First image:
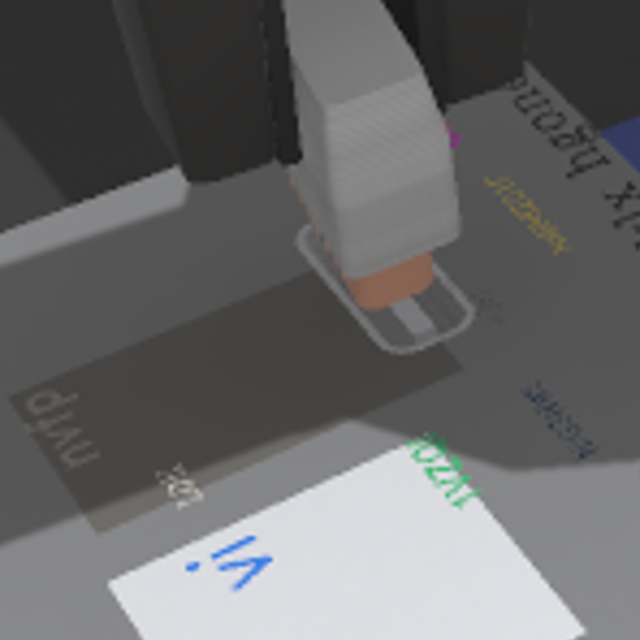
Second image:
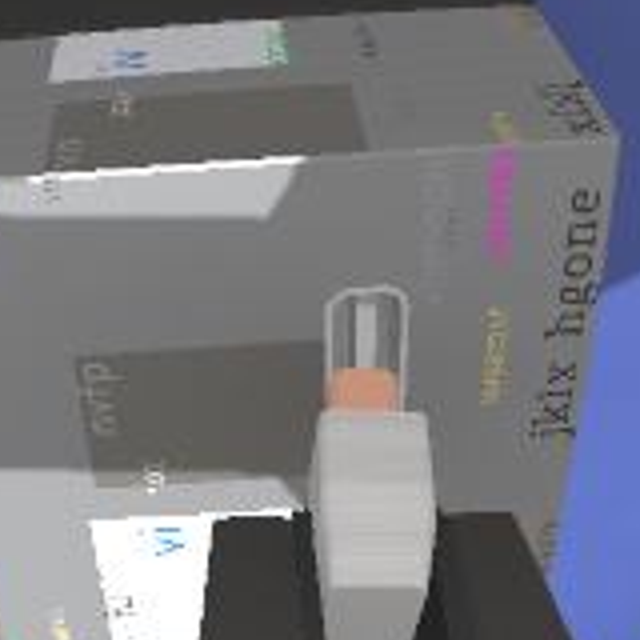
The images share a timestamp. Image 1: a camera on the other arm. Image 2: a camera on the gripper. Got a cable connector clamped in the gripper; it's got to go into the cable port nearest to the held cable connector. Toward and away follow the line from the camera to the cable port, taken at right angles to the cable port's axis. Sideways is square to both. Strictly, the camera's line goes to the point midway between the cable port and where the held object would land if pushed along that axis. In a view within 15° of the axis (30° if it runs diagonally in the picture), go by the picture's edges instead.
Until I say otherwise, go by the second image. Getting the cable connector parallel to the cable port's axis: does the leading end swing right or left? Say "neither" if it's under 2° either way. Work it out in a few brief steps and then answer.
Leading end at [353, 432]
20 mm back along its center line: [360, 605]
If it were straight, that would be at [379, 588]
The difference has a component of 21.7 px left
At about 11.49 px/mm, that's 21.7 / 11.49 = 1.9 mm
Its back end leans asin(1.9 / 20) = 5° that way, so its leading end points right
Answer: left

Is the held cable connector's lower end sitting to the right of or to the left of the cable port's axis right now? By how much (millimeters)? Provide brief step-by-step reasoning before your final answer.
Leading end at [353, 432], cable port at [366, 369]
Gap along the axis ≈ 7.4 mm
Pushed straight in, it lands at [345, 383]
Its miss has a component of 23.2 px left
Scale that way ≈ 9.71 px/mm
Offset = 23.2 / 9.71 = 2.4 mm
Answer: 2.4 mm left

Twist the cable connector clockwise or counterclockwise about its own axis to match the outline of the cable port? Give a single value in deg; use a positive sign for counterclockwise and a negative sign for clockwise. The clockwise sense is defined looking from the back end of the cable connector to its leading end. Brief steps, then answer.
Across its leading end, its midline runs from [321, 431] to [386, 433]
Matched to the cable port, that would run from [321, 433] to [386, 431]
So it's rolled about 5° clockwise
Answer: 5

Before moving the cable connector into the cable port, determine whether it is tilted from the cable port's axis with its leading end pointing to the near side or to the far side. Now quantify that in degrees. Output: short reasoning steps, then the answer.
If it were straight, the cable connector would be seen about 44° from end-on
It's seen about 50° from end-on
Its back end leans 50 - 44 = 6° to the far side, so its leading end points to the near side
Answer: 6° to the near side

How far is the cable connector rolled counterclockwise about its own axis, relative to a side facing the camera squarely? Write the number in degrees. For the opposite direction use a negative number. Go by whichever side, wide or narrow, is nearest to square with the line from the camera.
-8

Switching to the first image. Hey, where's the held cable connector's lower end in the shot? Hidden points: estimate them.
[360, 227]

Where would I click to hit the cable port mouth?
[384, 276]

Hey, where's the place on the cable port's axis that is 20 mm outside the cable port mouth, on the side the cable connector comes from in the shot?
[362, 85]

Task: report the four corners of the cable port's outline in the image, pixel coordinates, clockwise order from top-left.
[296, 233], [372, 202], [474, 320], [396, 354]

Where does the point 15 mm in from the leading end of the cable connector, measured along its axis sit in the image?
[340, 98]

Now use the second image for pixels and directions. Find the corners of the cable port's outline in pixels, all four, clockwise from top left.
[332, 295], [402, 290], [396, 436], [332, 441]

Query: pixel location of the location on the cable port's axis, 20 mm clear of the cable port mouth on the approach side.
[393, 511]

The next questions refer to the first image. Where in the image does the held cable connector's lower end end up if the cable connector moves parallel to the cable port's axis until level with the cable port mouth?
[368, 296]
